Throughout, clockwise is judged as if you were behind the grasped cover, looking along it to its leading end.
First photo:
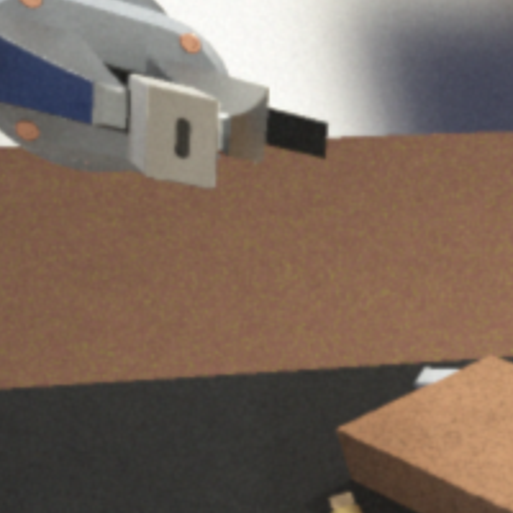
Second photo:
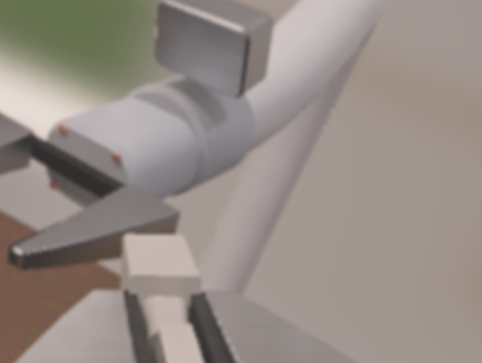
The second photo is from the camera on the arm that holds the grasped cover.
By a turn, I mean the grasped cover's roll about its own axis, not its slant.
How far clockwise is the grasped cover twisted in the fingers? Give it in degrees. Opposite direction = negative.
1
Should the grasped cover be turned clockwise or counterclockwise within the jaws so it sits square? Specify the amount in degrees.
Counterclockwise, 1°
